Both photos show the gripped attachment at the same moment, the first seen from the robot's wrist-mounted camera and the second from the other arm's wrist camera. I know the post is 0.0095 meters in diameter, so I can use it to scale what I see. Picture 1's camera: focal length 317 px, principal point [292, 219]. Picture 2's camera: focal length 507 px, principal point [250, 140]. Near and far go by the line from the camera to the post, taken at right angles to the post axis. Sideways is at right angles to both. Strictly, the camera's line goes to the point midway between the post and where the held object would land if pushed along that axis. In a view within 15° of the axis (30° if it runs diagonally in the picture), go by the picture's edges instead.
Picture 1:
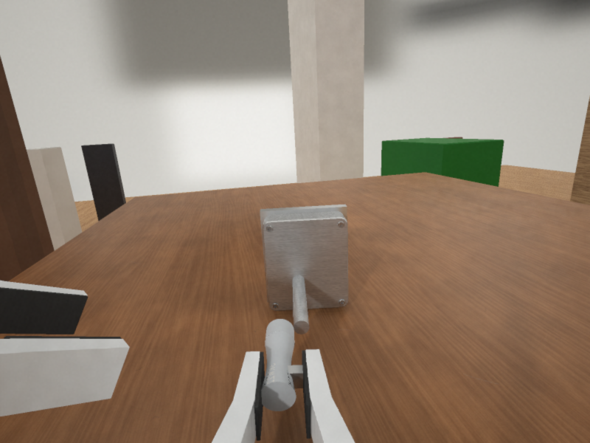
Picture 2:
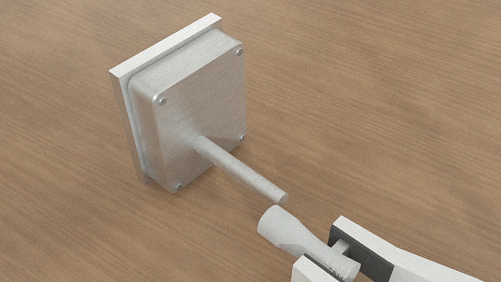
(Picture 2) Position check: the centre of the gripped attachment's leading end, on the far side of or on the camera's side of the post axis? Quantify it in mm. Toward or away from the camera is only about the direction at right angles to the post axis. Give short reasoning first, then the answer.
Picture 2: leading end at [267, 218], post at [282, 201]
Picture 1: leading end at [280, 330], post at [301, 327]
Let g be the gap along the axis, d the offset away from picture 2's camera, and s the offset downward in picture 2
s ≈ 11.3 mm
In picture 2 it looks -1.2 mm out along the axis: 0.93 g + 0.38 d - 0.01 s = -1.2
In picture 1 it looks -12.8 mm across the axis (right is positive): 0.49 d - 0.87 s = -12.8
Solving: g = 1.3 mm, d = -6.1 mm
Answer: 6.1 mm to the camera's side
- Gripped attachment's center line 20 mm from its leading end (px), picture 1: [279, 353]
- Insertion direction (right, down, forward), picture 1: [-0.01, -0.27, 0.96]
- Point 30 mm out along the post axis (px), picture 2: [330, 235]
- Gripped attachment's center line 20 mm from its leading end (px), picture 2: [299, 242]
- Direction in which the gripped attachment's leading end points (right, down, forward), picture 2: [-0.74, -0.48, 0.48]
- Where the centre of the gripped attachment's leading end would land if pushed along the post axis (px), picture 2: [266, 217]
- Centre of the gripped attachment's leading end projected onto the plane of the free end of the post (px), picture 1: [280, 329]
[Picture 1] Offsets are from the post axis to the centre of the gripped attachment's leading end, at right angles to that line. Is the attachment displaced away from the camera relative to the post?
Yes
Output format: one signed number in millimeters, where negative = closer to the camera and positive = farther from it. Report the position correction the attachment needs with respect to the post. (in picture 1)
-1.1
